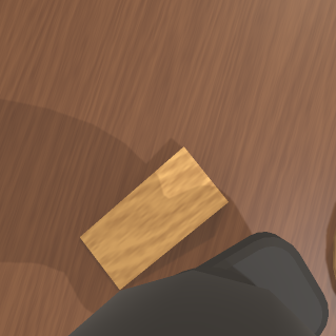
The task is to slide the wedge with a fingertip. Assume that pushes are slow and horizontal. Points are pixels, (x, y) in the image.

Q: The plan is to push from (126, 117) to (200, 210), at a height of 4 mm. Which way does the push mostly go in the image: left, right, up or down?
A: down

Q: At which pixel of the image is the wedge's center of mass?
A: (167, 208)

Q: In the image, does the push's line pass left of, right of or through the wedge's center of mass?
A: Right of it

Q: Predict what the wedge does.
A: It slides, and turns clockwise by about 35° (seen from above).
